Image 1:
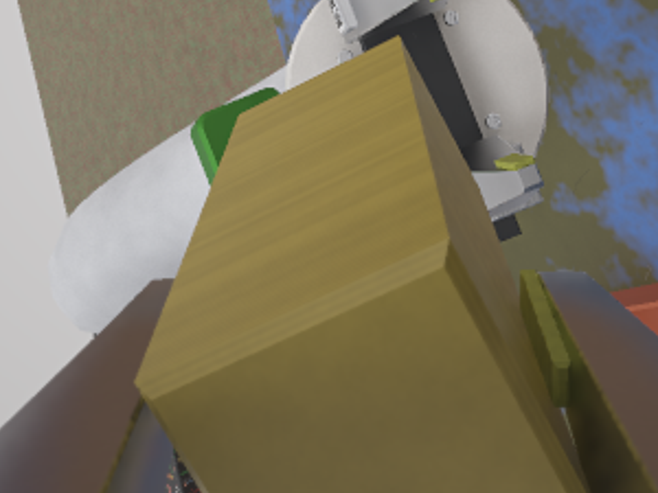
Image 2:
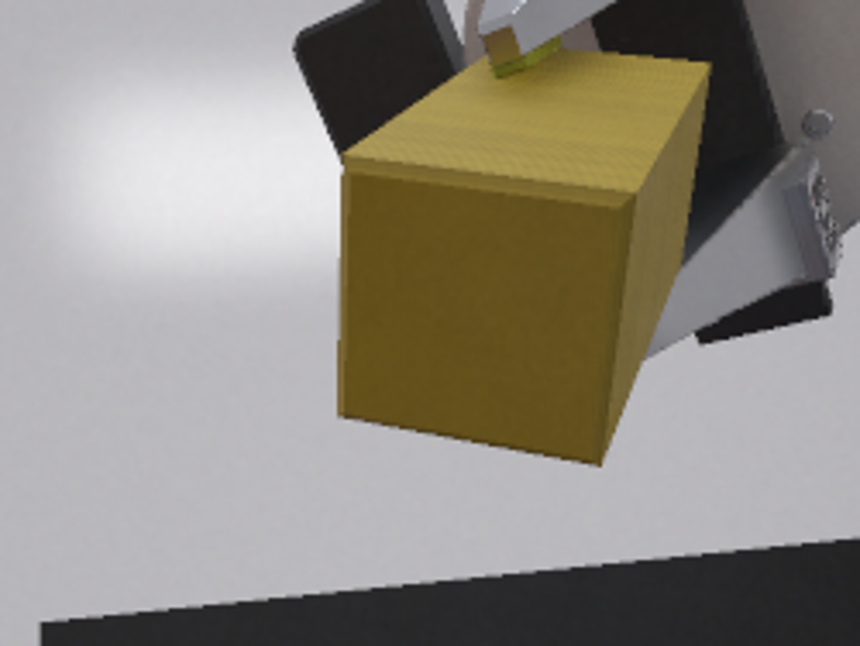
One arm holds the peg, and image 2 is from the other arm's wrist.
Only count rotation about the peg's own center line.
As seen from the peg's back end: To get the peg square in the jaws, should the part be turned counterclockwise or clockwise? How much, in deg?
clockwise, 25.3°

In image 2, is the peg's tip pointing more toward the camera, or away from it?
toward
